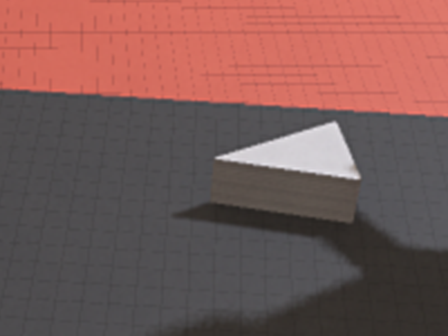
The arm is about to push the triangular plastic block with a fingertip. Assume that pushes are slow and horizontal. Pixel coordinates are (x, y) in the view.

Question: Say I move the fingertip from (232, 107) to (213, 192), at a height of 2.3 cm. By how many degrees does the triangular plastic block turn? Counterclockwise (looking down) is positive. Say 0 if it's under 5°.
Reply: 28
